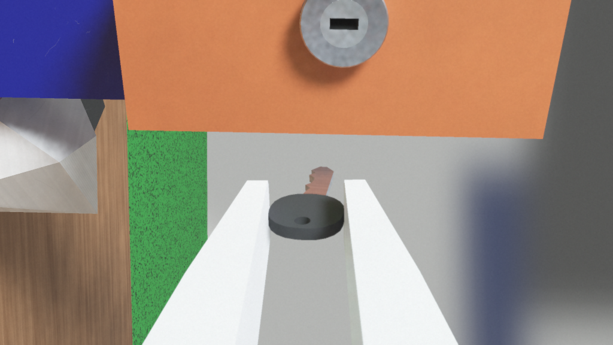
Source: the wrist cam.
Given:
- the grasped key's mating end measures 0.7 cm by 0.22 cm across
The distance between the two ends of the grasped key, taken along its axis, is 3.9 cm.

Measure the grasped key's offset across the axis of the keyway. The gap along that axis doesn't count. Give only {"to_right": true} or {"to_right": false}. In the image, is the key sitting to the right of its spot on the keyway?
{"to_right": false}
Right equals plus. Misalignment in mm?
-9 mm
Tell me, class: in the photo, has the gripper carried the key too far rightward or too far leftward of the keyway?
It has carried it too far leftward.
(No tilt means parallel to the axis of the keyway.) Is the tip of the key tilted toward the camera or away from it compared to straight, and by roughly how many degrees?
Away from the camera, 2°
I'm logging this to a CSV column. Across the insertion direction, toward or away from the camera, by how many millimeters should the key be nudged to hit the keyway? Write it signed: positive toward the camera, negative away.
42
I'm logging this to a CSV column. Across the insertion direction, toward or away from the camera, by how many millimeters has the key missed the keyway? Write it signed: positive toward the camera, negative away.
-42
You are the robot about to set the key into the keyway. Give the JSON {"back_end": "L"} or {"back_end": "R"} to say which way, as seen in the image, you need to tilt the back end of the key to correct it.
{"back_end": "R"}
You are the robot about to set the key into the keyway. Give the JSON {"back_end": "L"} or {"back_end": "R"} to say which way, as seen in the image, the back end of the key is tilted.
{"back_end": "L"}
